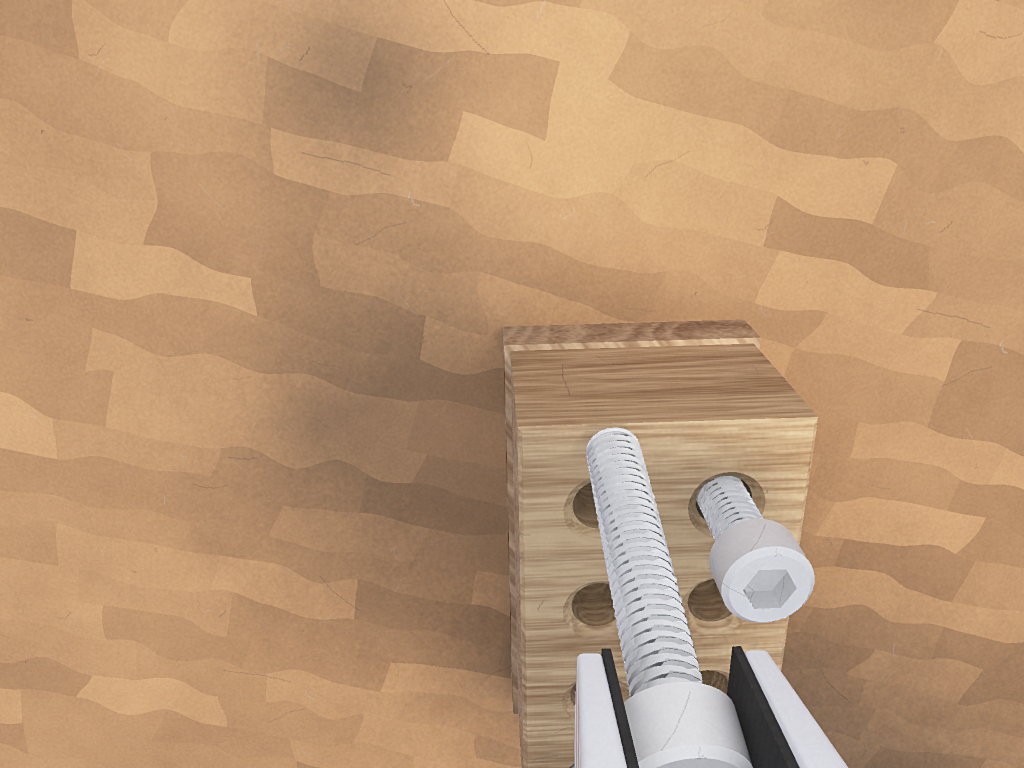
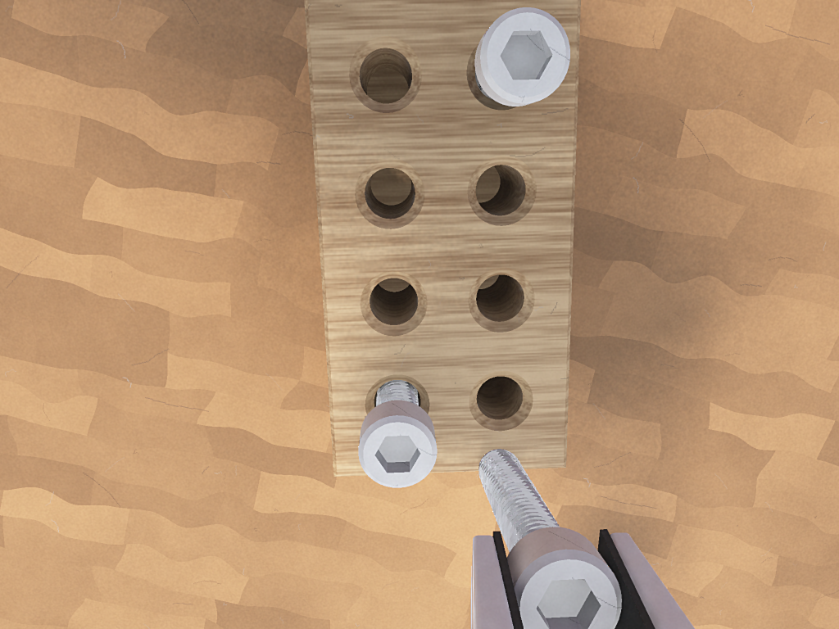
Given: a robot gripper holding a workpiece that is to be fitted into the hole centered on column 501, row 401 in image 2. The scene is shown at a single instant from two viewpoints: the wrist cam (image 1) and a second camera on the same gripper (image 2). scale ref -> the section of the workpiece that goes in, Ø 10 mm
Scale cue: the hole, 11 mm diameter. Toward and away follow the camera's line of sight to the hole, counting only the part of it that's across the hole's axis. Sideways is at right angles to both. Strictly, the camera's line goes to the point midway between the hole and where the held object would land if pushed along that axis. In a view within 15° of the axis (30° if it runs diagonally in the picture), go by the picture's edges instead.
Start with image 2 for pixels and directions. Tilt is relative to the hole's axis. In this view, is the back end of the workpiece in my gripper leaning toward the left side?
No
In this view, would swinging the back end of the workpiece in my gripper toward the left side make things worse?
No
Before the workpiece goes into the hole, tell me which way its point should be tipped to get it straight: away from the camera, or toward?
Toward
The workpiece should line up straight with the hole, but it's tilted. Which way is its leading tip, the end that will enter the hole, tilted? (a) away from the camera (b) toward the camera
a
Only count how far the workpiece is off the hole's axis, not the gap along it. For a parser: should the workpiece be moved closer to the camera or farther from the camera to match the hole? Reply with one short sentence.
It should be moved closer to the camera.
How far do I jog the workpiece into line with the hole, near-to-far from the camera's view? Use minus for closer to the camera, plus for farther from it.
-14 mm
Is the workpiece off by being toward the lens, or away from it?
Away from the lens, 14 mm.
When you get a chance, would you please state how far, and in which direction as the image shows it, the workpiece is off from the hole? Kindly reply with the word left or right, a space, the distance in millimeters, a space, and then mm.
left 6 mm
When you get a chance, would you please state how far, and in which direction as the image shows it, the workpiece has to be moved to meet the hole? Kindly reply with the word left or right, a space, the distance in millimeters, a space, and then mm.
right 6 mm
